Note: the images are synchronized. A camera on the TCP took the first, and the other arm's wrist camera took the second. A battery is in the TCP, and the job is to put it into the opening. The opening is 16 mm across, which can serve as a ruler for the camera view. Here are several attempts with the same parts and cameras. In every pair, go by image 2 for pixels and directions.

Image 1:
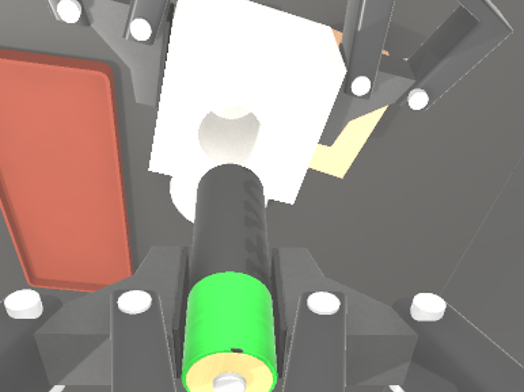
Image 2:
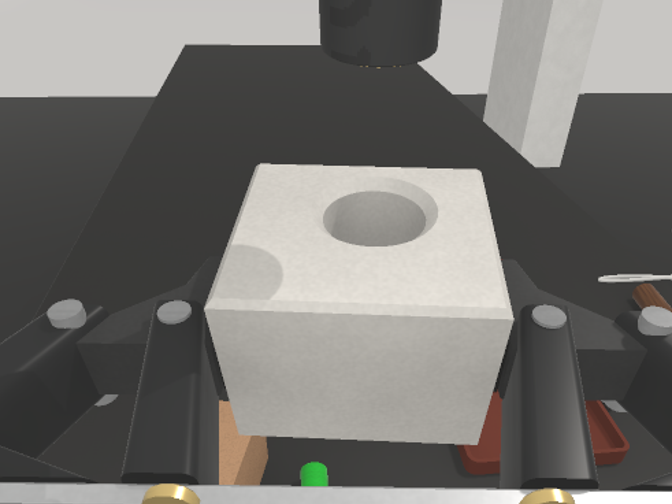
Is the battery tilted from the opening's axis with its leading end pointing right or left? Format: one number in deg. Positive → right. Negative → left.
0
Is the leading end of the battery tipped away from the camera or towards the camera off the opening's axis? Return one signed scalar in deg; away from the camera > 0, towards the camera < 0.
0
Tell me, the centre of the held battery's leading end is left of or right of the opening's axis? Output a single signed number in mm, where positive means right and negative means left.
0.0
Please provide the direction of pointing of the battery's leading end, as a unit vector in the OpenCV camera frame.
[0.00, 0.70, 0.72]
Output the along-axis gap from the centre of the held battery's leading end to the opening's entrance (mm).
22.7 mm

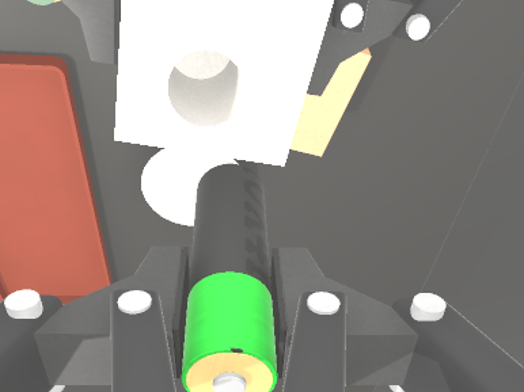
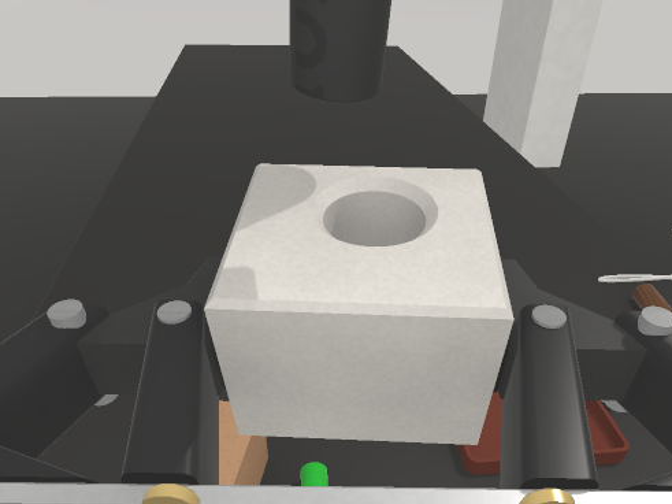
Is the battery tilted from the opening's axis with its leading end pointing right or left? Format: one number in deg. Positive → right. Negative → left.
-5
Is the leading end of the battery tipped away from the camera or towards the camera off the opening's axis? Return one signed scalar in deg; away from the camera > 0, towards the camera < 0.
-1
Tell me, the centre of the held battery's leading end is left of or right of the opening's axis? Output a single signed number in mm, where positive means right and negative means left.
-6.0
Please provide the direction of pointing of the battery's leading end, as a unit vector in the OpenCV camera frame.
[-0.09, 0.71, 0.70]
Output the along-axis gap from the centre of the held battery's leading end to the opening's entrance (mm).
12.6 mm

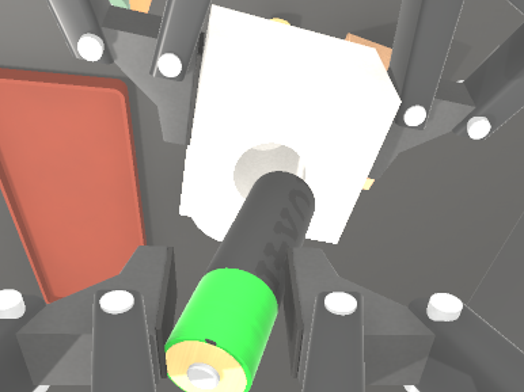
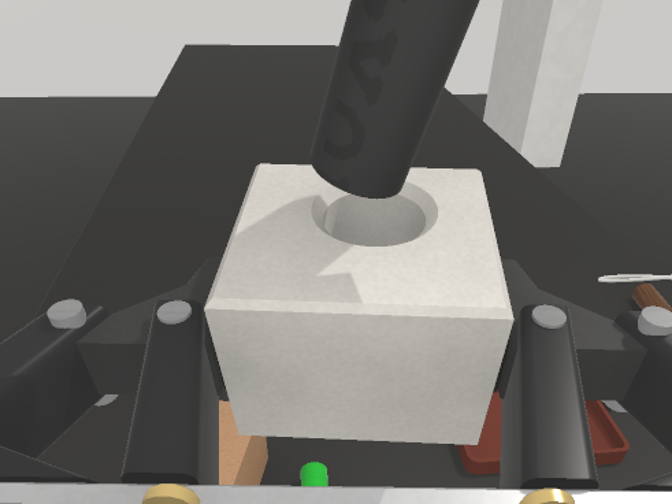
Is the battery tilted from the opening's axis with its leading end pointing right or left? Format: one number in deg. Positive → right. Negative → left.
-17
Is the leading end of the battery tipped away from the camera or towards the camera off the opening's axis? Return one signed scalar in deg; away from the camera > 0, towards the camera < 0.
-1
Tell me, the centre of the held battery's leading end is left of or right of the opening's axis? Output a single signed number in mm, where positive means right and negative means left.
-2.8
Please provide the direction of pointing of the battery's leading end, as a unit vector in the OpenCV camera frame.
[-0.30, 0.67, 0.67]
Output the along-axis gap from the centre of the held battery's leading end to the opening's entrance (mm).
5.5 mm

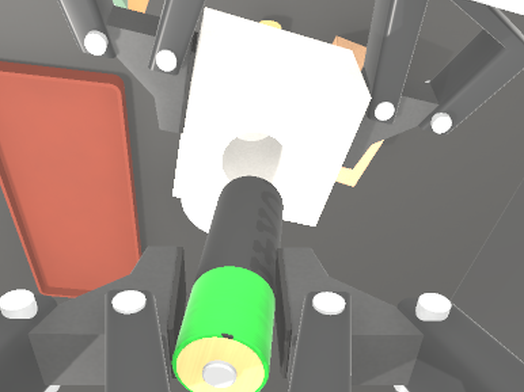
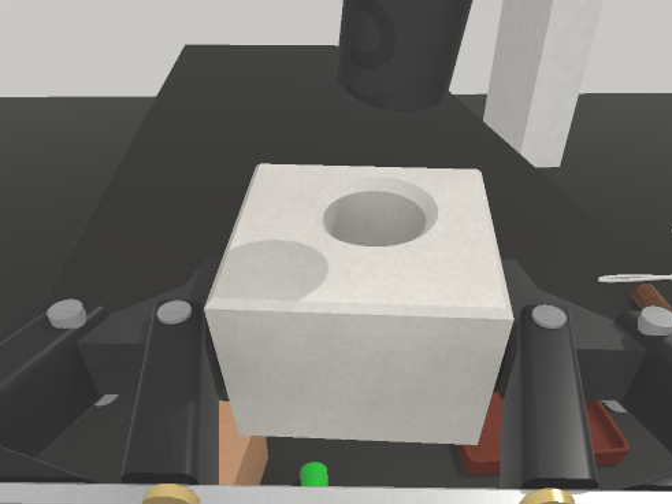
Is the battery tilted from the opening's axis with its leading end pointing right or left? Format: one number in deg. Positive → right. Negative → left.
-8
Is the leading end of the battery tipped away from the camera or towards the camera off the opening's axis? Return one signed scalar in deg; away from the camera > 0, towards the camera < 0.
4
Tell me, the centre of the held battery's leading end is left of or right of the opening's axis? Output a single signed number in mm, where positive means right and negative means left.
1.7
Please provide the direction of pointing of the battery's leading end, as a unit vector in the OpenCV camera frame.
[-0.14, 0.63, 0.76]
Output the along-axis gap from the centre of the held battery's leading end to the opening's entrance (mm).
18.9 mm

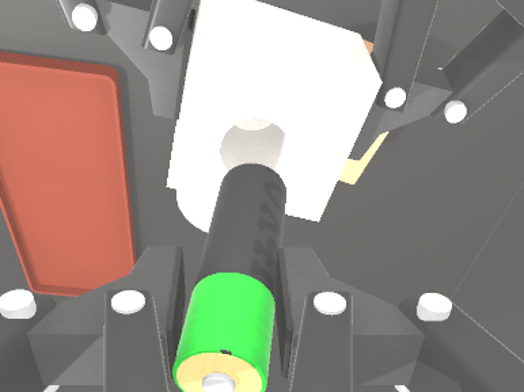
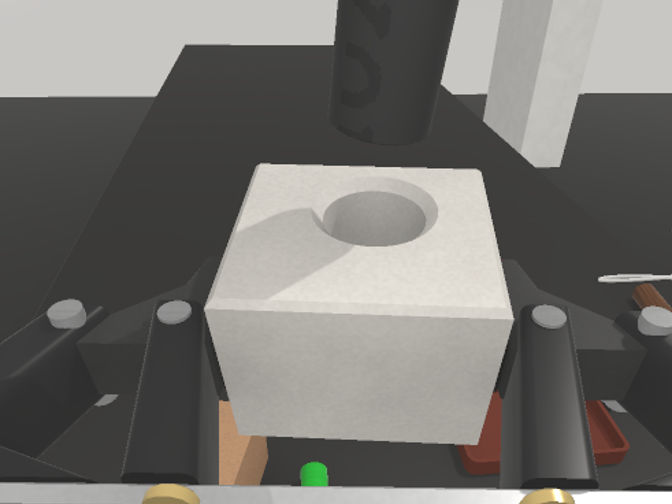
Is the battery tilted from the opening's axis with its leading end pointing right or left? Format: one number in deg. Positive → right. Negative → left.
-7
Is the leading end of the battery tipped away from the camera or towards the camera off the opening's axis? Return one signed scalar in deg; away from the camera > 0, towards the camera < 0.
-3
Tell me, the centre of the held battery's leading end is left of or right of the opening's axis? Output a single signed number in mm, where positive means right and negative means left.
0.3
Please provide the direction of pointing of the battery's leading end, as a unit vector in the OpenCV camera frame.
[-0.13, 0.72, 0.68]
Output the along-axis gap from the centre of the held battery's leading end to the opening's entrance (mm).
12.4 mm
